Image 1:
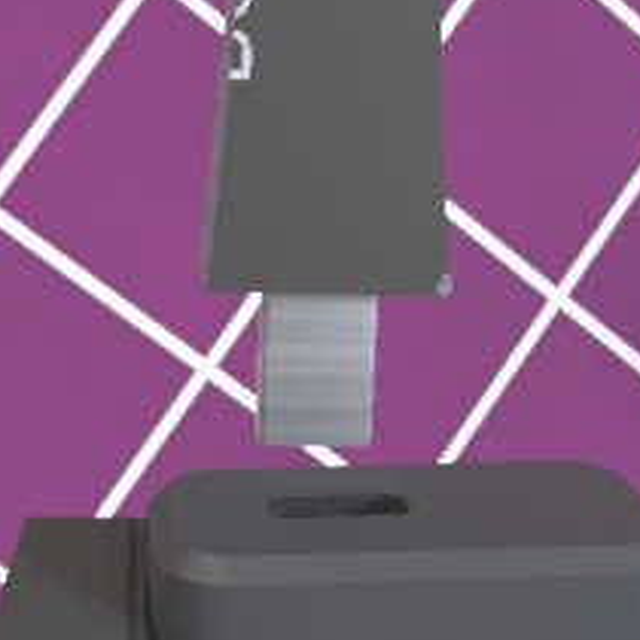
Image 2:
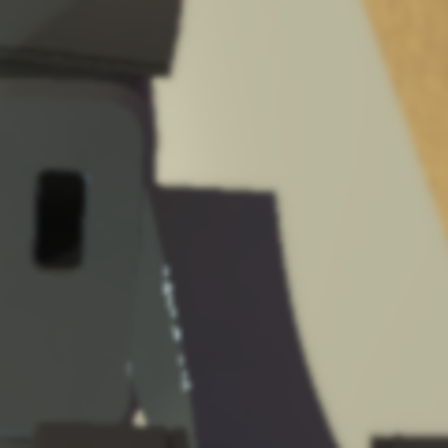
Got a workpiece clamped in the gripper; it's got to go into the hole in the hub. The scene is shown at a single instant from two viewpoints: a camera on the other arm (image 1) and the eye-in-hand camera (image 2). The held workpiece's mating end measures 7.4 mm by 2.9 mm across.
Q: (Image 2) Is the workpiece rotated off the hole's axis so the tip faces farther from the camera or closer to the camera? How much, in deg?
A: Closer, 2.2°

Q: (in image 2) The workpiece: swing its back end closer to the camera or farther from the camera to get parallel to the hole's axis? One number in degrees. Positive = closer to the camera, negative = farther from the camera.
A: +2.2

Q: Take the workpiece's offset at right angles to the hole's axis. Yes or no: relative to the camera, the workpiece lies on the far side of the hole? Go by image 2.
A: Yes

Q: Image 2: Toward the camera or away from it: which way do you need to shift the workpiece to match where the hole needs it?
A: Toward

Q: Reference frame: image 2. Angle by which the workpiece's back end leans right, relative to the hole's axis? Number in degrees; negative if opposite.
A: +2.1

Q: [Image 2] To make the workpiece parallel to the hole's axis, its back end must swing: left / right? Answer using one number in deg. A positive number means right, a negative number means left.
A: -2.1
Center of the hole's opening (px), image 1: [338, 502]
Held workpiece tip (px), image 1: [312, 439]
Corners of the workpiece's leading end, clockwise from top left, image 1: [254, 432], [364, 434], [371, 447], [258, 445]
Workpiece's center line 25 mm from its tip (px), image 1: [327, 64]
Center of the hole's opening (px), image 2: [60, 221]
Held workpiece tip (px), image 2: [190, 228]
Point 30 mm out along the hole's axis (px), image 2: [51, 369]
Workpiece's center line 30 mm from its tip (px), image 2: [225, 395]
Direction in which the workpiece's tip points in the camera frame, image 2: [0.03, -0.29, 0.96]
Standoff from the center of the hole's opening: 0.3 mm
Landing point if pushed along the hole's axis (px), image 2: [190, 227]
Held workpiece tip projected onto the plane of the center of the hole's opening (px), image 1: [312, 444]

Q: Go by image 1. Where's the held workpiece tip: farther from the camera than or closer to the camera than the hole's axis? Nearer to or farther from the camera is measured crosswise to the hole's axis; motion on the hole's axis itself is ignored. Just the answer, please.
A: Farther

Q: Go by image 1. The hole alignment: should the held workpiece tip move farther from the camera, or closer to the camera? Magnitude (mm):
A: Closer, 10.3 mm
